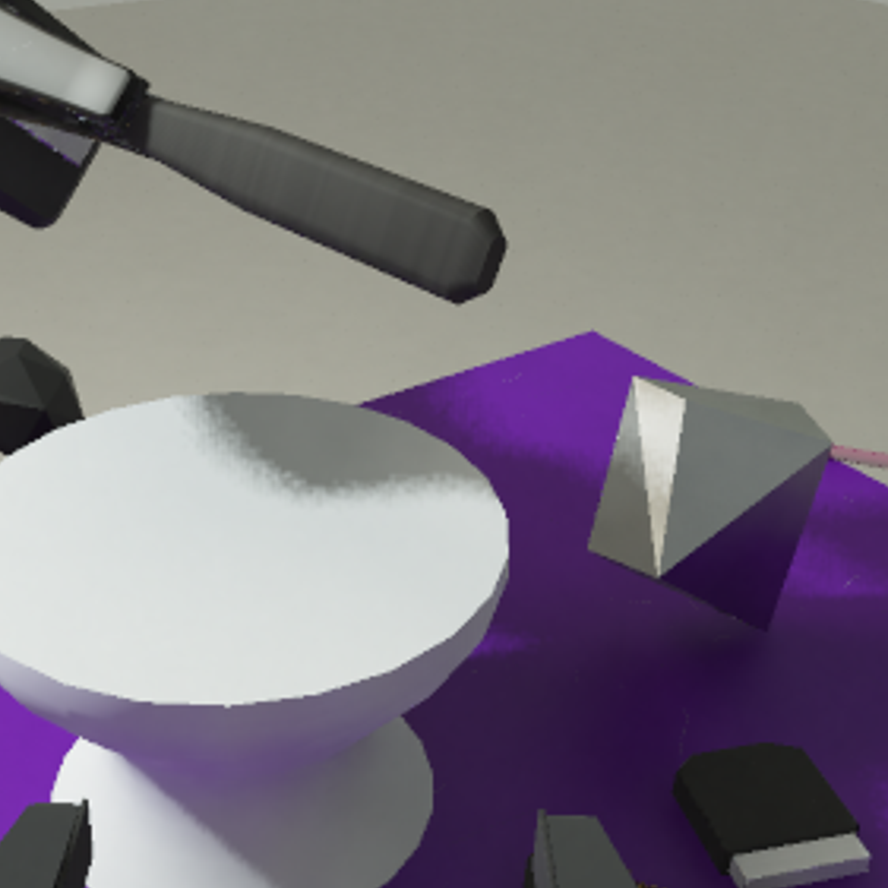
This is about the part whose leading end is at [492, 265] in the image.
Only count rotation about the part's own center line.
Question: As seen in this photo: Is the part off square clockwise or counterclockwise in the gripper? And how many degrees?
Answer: 17° counterclockwise
